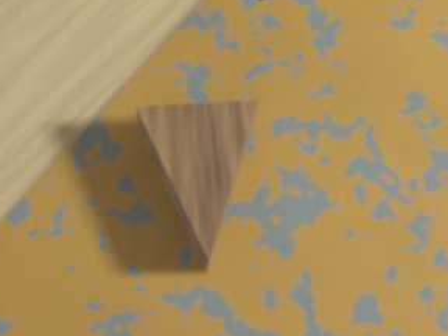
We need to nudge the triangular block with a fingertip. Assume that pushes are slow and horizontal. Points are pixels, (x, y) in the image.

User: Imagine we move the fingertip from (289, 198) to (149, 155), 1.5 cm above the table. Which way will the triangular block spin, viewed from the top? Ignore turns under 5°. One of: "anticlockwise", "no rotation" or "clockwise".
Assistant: clockwise
